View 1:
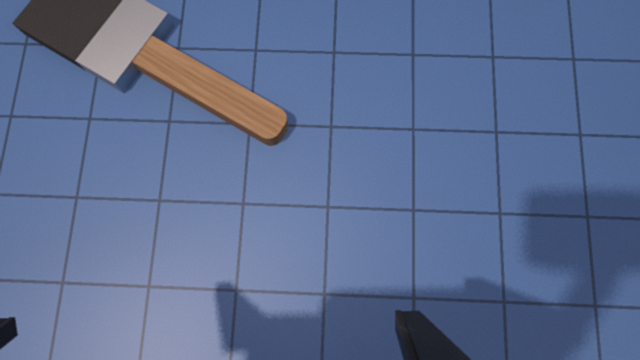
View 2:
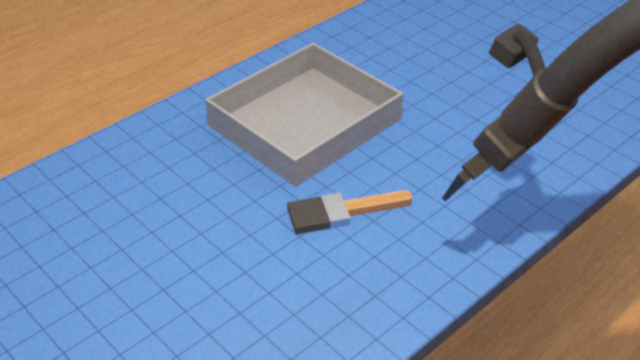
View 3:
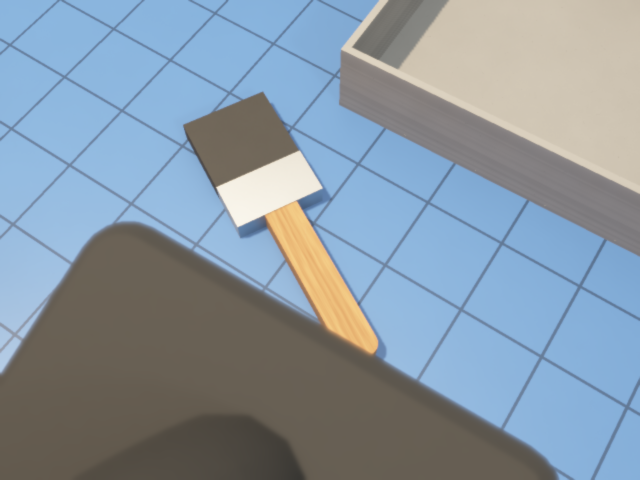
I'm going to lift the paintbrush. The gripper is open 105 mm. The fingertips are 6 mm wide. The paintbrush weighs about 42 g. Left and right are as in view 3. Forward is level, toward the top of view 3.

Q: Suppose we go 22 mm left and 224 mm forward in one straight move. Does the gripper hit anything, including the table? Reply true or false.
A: false
